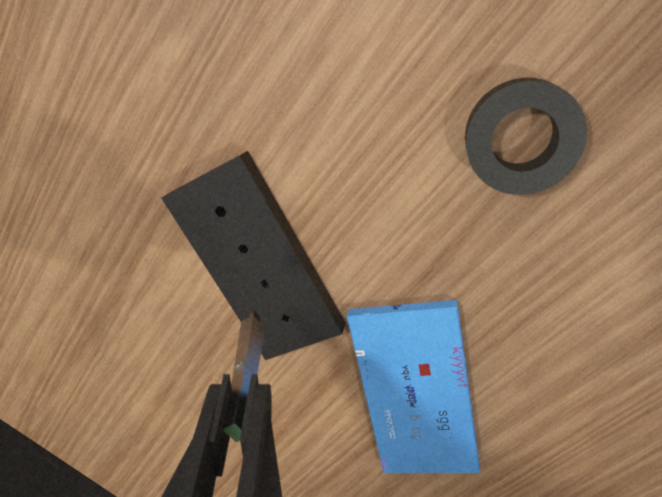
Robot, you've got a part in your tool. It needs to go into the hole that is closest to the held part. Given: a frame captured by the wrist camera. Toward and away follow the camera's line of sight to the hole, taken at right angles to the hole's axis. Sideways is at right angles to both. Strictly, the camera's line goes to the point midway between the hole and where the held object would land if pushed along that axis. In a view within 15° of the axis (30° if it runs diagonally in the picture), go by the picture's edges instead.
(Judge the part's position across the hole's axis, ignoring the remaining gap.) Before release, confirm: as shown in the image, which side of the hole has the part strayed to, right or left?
Right
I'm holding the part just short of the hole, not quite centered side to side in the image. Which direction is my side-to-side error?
Rightward.
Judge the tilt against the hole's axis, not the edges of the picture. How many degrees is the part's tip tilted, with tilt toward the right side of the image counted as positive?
-14°
